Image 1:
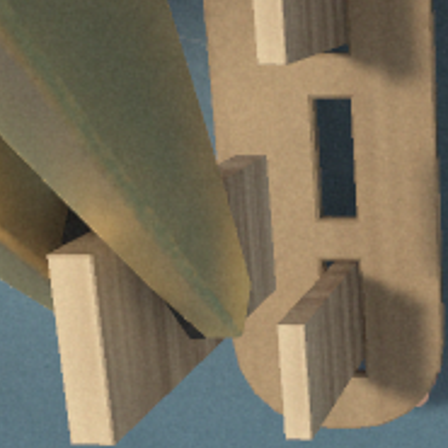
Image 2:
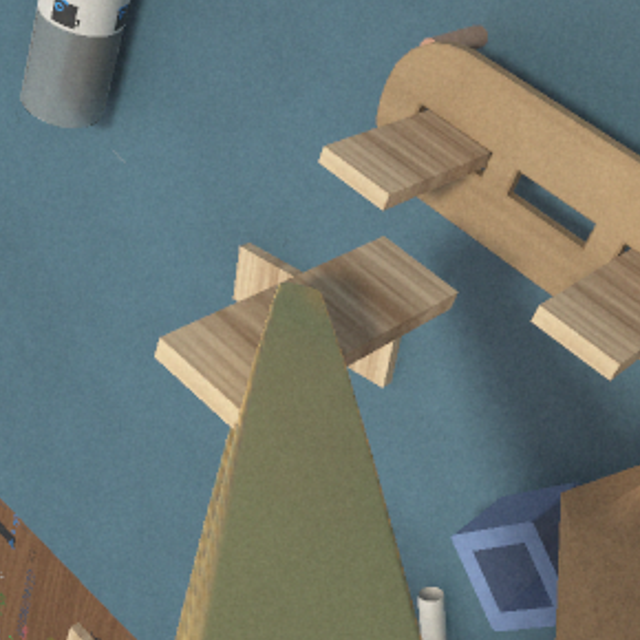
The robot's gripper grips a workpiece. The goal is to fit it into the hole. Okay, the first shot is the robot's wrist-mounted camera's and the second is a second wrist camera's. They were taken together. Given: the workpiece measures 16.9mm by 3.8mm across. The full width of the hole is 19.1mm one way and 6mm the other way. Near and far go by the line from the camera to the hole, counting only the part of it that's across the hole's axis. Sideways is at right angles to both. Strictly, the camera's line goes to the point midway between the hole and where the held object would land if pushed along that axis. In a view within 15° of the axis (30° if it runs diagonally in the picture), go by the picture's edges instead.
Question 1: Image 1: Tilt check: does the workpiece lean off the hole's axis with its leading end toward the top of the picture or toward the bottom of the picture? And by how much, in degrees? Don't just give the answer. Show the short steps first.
Leading end at (256,222)
50 mm back along its center line: (98,339)
If it were straight, that would be at (100,341)
The difference has a component of 1.2 px toward the top of the picture
At about 11.04 px/mm, that's 1.2 / 11.04 = 0.1 mm
Its rear end leans asin(0.1 / 50) = 0° that way
So: 0 degrees

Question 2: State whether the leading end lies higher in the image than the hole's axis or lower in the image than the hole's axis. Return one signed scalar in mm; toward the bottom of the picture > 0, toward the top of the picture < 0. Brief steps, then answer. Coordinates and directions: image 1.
Leading end at (256,222), hole at (334,160)
Gap along the axis ≈ 43.7 mm
Pushed straight in, it lands at (333,165)
Its miss has a component of 5.1 px toward the bottom of the picture
Scale that way ≈ 6.4 px/mm
Offset = 5.1 / 6.4 = 0.8 mm
So: 0.8
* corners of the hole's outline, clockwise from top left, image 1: (311,97), (350,98), (356,220), (318,219)
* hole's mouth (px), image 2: (548,209)
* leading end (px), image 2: (417,271)
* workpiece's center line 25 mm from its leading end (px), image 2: (325,318)
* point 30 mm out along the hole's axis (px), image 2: (464,252)
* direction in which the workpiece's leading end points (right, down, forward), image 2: [0.66, -0.30, 0.69]
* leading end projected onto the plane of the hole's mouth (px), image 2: (546,206)
